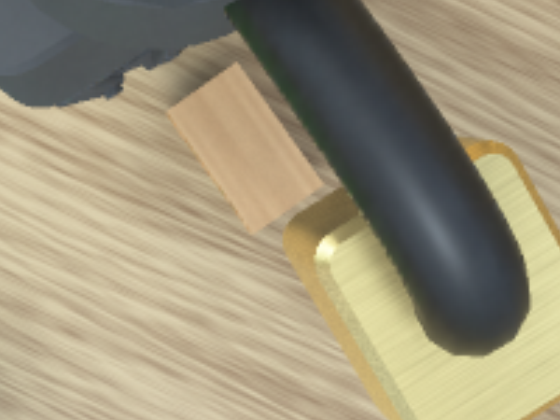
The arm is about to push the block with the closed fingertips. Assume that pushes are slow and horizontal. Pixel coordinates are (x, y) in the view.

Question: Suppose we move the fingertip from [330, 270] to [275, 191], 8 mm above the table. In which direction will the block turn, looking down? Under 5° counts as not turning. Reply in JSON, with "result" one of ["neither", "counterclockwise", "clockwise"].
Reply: {"result": "neither"}
